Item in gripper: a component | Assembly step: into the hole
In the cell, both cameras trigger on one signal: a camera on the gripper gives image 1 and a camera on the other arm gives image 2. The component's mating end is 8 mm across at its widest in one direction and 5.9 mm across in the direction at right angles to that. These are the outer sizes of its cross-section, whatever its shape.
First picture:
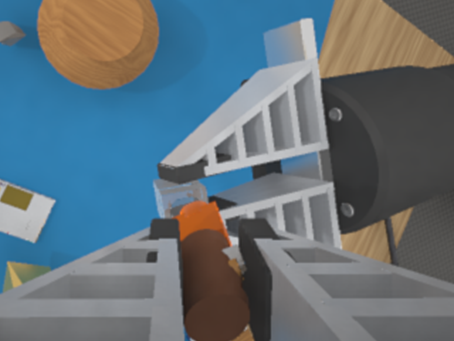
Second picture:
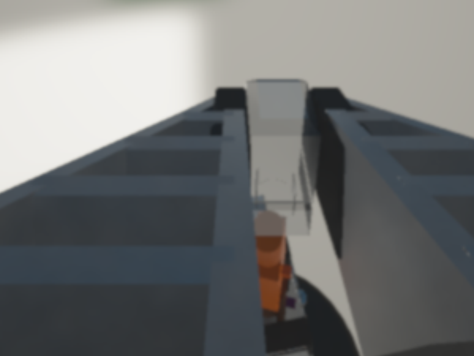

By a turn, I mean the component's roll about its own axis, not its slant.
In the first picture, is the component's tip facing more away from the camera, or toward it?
away
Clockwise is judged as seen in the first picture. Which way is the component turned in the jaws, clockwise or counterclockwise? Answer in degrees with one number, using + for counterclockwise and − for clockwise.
22
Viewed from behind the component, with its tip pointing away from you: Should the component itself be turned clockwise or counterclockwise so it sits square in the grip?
clockwise
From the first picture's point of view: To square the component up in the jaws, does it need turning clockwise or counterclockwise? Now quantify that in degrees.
22 degrees clockwise
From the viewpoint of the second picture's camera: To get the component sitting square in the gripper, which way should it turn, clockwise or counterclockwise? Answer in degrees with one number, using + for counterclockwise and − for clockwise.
22
